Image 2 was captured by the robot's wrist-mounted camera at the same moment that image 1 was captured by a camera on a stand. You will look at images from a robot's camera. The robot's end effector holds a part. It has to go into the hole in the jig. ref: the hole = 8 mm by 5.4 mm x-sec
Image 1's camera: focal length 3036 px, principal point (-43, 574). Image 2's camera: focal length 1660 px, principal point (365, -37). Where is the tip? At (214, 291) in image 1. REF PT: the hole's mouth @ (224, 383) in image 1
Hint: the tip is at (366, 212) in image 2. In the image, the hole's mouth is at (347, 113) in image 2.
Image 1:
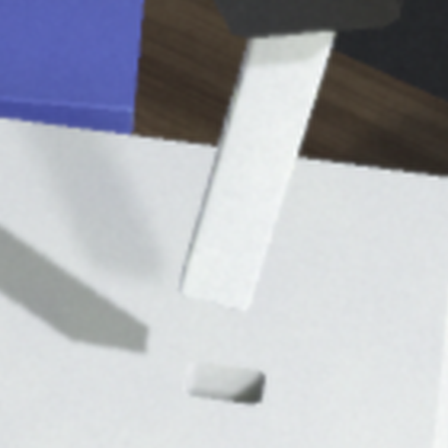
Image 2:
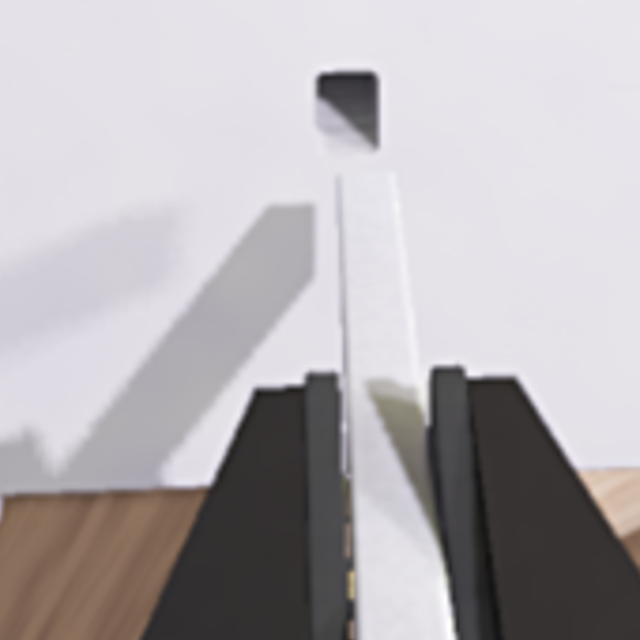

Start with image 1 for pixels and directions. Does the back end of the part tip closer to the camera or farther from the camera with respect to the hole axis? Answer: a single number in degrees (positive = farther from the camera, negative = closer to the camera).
0
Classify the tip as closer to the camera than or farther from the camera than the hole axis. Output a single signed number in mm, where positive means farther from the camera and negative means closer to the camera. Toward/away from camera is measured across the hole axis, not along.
-0.9
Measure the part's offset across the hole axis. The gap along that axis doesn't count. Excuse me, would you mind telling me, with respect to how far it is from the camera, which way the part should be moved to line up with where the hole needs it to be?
Farther from the camera
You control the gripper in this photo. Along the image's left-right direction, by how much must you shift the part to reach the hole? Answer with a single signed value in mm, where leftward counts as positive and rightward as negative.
-2.1 mm
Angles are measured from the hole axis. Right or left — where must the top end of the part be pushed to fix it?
It must be pushed to the left.
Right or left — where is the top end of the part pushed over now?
It is pushed over to the right.
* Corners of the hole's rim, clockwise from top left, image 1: (188, 360), (267, 371), (261, 406), (181, 394)
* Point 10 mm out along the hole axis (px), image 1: (234, 305)
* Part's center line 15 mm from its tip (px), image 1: (250, 170)
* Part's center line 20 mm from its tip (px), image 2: (376, 338)
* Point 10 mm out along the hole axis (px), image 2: (351, 175)
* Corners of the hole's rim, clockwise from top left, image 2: (313, 71), (379, 69), (380, 154), (316, 156)
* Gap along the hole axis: 12.2 mm
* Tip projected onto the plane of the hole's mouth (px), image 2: (360, 134)
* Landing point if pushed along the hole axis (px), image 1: (203, 386)
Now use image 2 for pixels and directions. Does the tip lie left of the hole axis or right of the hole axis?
Right
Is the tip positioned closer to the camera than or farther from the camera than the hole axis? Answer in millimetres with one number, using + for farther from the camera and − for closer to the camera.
2.1
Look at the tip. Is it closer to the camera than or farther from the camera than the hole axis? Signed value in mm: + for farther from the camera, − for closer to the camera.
2.1
